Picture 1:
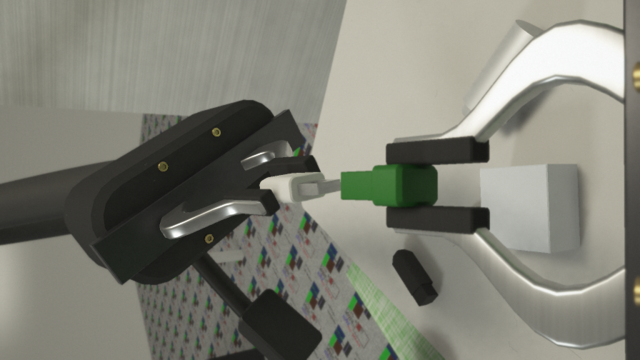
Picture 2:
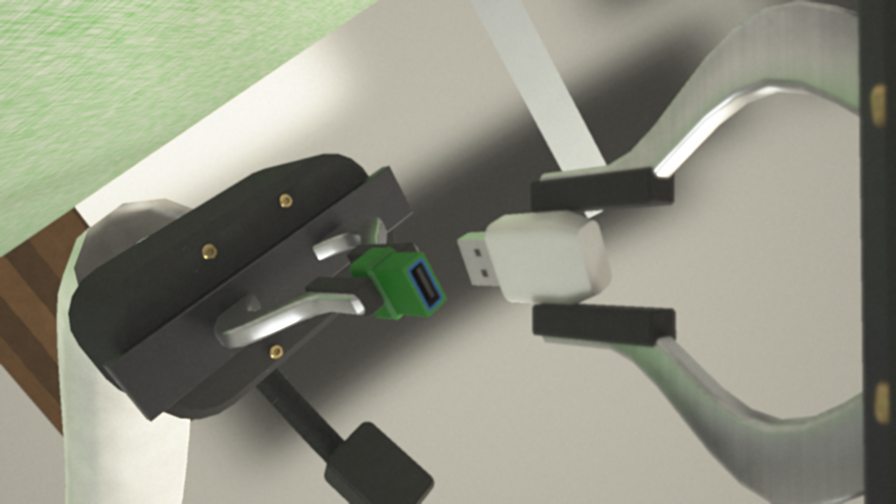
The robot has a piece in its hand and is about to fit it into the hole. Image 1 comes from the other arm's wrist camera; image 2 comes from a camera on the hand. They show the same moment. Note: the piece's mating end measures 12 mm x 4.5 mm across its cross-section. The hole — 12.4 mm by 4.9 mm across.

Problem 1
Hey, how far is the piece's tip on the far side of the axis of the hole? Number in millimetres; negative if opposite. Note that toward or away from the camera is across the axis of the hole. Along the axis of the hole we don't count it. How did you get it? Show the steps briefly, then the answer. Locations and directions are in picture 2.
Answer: Picture 2: leading end at (470, 259), hole at (425, 284)
Picture 1: leading end at (329, 187), hole at (358, 185)
Let g be the gap along the axis, d the offset away from picture 2's camera, and s the offset downward in picture 2
s ≈ -6.7 mm
In picture 2 it looks 10.5 mm out along the axis: 0.65 g + 0.76 d + 0.02 s = 10.5
In picture 1 it looks 0.5 mm across the axis (down is positive): -0.82 d + 0.58 s = 0.5
Solving: g = 22.6 mm, d = -5.3 mm
Answer: -5.3
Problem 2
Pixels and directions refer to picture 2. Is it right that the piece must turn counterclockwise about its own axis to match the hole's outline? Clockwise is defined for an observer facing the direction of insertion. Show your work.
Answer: Across its leading end, its midline runs from (462, 236) to (477, 281)
Matched to the hole, that would run from (460, 238) to (480, 279)
So it's rolled about 9° clockwise
Answer: Yes
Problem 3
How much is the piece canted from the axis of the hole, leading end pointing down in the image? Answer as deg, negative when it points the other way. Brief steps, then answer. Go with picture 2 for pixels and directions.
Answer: Leading end at (470, 259)
30 mm back along its center line: (572, 257)
If it were straight, that would be at (572, 257)
The difference has a component of 0.2 px down in the image
At about 4.88 px/mm, that's 0.2 / 4.88 = 0.0 mm
Its tail end leans asin(0.0 / 30) = 0° that way
Answer: 0
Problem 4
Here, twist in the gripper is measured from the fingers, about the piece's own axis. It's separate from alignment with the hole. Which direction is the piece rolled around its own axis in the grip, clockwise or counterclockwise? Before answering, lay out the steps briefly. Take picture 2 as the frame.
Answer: Across its leading end, its midline runs from (462, 236) to (477, 281)
Square in the fingers, that would run from (470, 234) to (470, 284)
So it's rolled about 25° counterclockwise
Answer: Counterclockwise
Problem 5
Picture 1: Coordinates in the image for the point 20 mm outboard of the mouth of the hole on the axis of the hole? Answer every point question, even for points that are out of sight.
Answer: (317, 185)
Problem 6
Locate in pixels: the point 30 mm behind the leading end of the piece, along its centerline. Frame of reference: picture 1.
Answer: (281, 187)
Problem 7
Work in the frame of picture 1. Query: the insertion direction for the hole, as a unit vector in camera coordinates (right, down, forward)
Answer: [0.67, 0.00, -0.75]
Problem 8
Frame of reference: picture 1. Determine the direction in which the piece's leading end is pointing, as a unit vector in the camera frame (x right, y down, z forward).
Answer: [0.67, -0.01, -0.75]
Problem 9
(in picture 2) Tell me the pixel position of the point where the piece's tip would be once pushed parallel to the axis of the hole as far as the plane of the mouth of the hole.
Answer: (410, 259)
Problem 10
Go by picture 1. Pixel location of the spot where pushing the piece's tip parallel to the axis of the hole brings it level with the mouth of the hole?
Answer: (376, 187)
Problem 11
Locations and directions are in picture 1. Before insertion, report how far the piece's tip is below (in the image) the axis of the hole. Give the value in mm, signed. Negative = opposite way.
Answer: 0.5
